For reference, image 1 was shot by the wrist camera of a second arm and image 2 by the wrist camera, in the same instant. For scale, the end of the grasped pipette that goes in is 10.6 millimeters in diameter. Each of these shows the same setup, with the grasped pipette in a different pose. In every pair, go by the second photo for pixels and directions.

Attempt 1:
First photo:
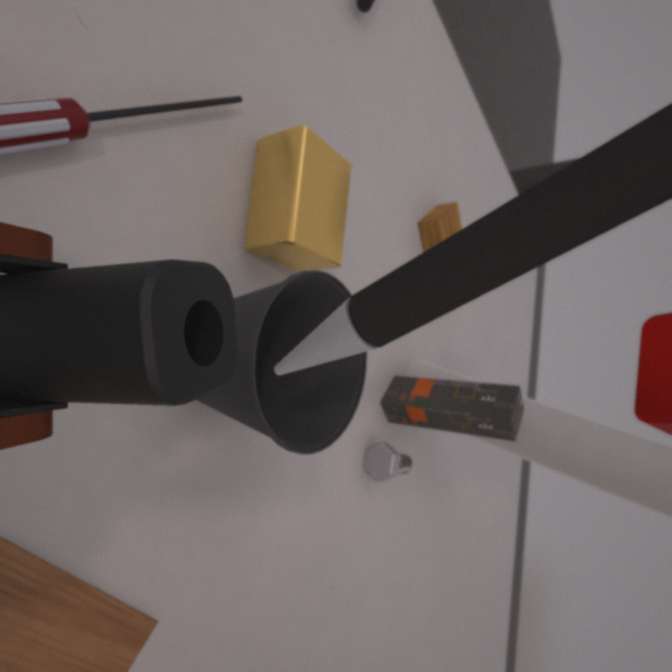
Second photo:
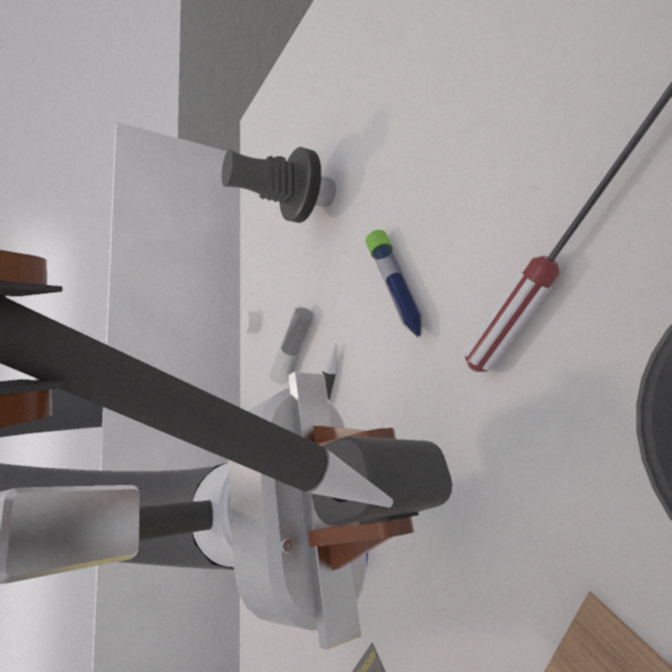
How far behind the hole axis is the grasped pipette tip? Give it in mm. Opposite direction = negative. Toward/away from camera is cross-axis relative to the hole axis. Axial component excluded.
-20
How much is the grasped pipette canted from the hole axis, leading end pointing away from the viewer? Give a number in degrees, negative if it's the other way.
-16
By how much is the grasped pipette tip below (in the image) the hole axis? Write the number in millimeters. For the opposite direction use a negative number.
6

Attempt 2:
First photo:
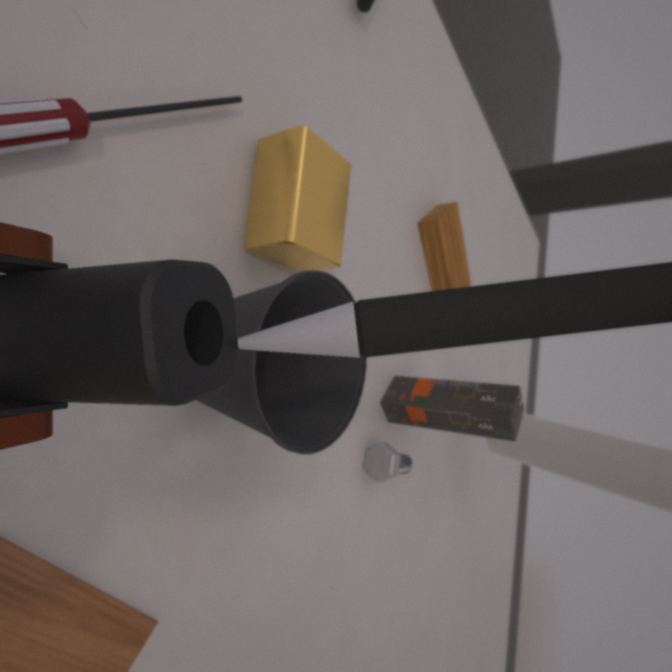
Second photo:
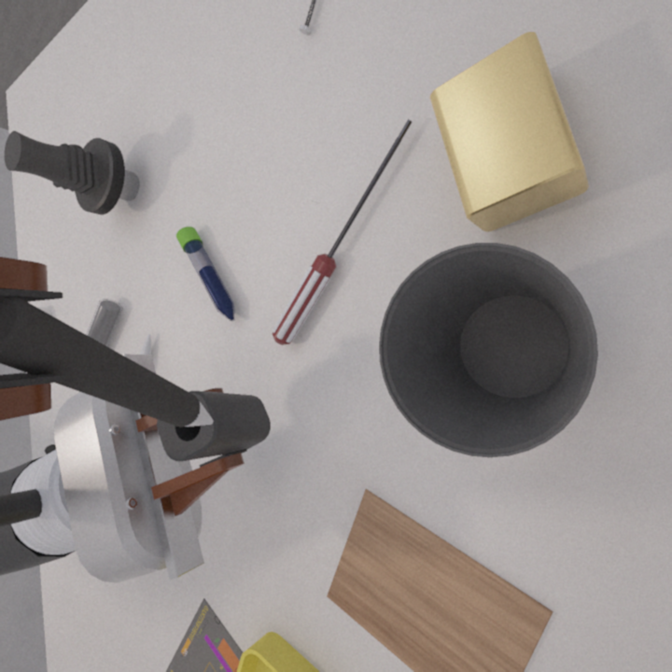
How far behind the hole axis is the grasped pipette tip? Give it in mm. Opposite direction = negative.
-10
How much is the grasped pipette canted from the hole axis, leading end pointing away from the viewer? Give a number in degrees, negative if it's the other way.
13
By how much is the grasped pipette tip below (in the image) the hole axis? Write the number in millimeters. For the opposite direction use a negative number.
-1

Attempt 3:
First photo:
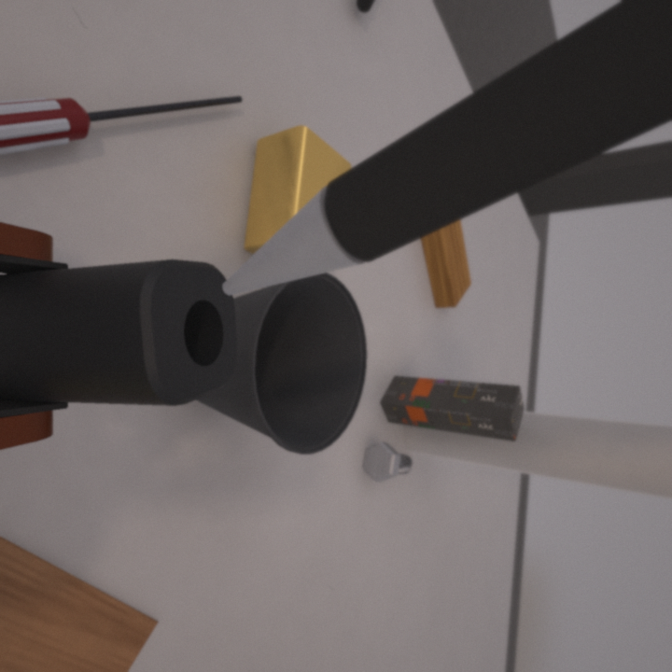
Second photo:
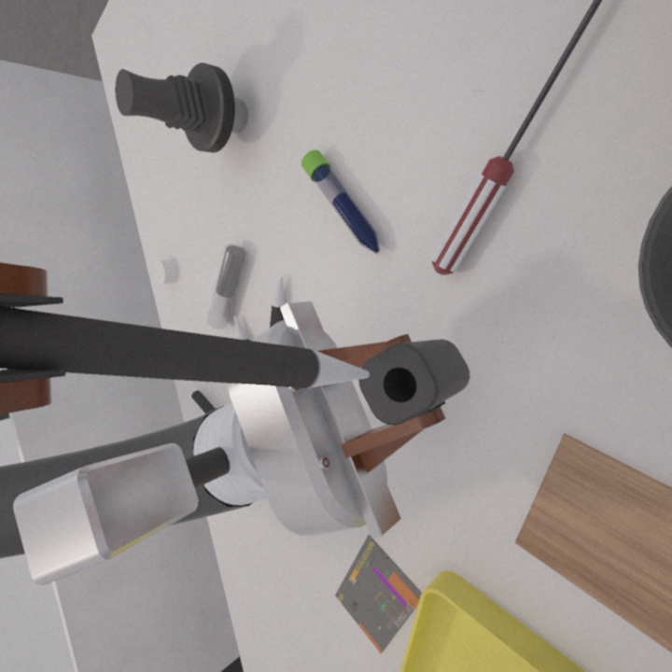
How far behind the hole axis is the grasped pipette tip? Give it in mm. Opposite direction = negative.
6
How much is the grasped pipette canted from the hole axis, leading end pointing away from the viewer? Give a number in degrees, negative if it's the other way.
-18
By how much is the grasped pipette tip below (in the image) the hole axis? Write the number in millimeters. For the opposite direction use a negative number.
-6

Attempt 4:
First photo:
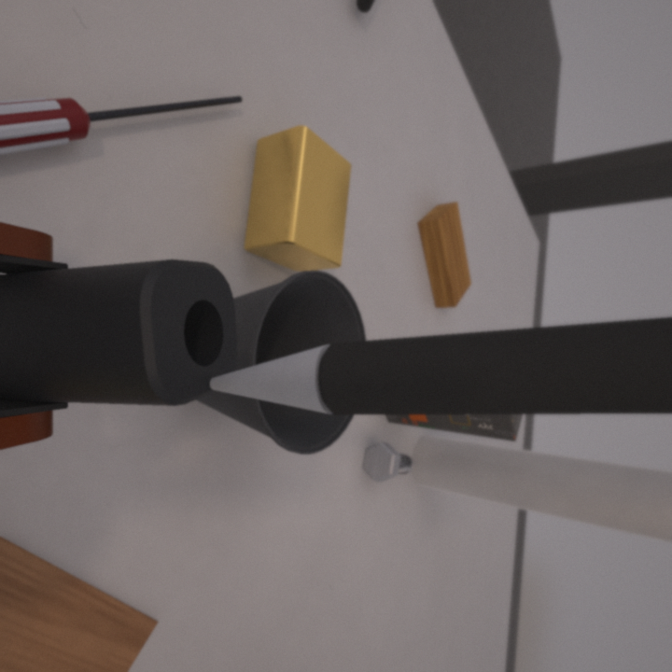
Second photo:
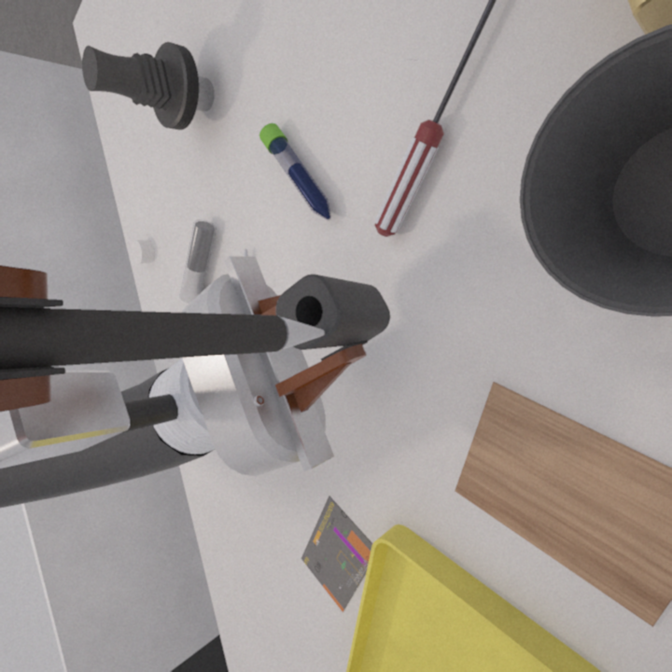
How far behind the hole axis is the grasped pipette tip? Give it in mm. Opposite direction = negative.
-6
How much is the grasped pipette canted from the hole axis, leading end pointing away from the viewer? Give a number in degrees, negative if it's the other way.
-7
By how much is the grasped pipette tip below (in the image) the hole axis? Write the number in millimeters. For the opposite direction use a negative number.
7

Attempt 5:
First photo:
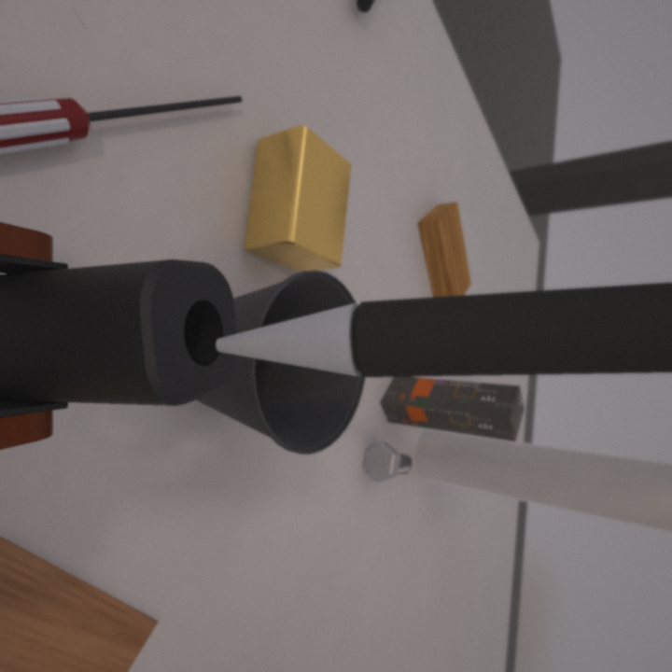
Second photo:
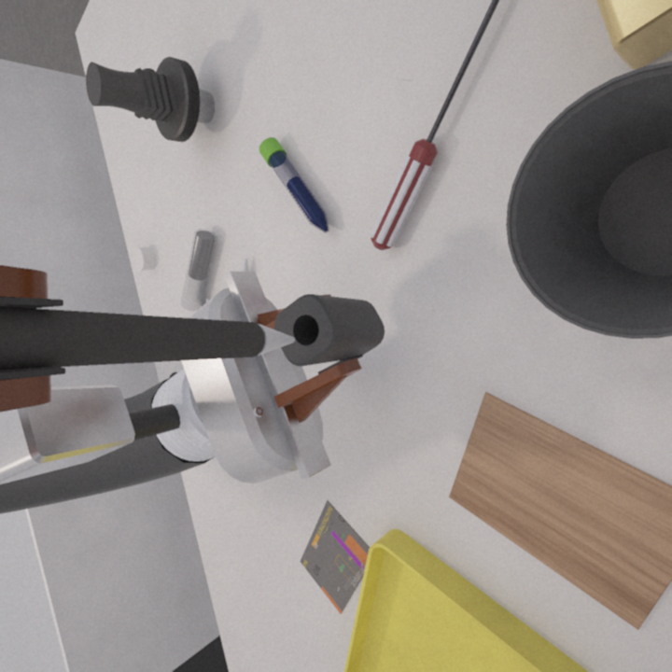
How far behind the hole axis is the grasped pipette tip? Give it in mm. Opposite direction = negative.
3
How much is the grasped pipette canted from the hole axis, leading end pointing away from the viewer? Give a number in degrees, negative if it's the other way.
2
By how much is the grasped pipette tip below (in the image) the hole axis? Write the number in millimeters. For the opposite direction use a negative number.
3
